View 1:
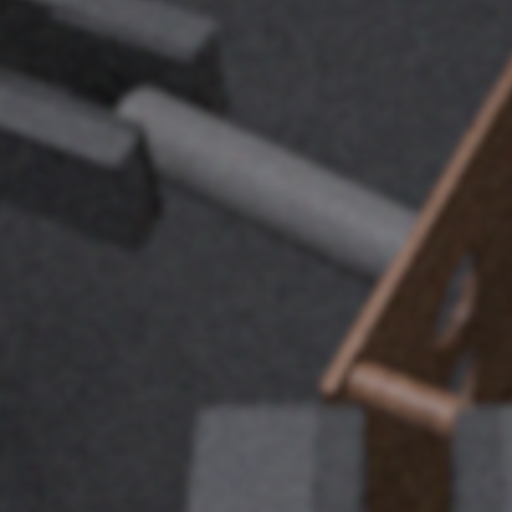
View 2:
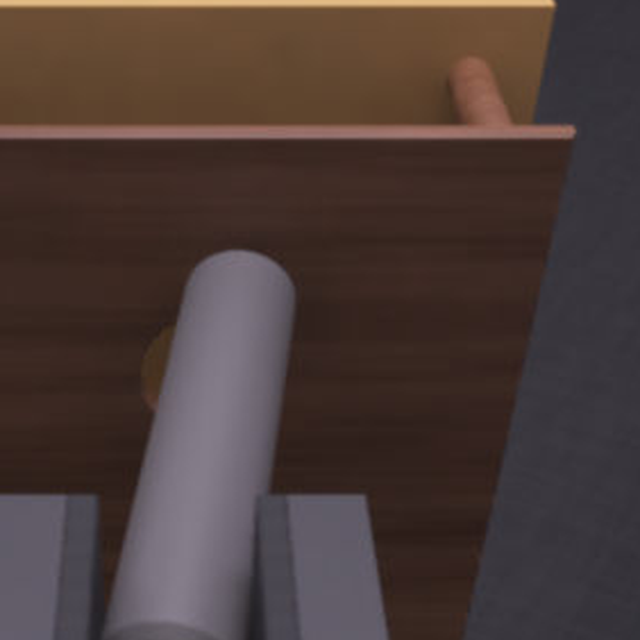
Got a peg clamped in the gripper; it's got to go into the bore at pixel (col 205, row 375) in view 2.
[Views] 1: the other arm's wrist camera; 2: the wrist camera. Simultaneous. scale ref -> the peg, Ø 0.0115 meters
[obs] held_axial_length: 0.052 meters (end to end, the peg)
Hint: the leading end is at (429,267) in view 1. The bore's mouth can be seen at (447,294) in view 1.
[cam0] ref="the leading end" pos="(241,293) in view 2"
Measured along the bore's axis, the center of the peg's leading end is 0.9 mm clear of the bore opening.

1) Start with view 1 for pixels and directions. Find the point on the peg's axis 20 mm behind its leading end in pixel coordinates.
(308,208)

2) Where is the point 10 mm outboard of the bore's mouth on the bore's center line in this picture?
(383,270)

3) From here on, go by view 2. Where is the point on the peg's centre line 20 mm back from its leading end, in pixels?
(217,416)

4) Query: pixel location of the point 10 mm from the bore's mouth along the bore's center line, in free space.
(207,430)

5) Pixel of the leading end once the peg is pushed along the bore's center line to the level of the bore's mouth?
(241,289)

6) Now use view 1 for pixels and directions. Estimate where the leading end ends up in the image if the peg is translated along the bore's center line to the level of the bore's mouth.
(434,269)

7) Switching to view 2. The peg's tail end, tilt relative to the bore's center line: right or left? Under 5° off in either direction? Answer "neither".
Left

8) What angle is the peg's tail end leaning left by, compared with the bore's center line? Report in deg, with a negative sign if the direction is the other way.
+8

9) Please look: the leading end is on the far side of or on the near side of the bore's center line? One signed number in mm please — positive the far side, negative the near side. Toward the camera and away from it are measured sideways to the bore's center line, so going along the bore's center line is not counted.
-10.5

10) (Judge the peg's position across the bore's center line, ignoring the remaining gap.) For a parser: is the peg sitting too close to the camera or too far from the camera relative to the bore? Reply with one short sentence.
It is too close to the camera.

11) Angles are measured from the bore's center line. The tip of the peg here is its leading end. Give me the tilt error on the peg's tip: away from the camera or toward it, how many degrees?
Toward the camera, 3°

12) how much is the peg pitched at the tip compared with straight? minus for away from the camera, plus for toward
+3°

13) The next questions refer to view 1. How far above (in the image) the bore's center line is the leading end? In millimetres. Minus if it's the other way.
+2.5

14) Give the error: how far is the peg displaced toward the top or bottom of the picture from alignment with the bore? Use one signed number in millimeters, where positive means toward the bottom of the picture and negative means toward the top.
-2.5 mm

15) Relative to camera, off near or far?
Near

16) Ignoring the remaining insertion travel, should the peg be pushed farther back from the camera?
Yes.
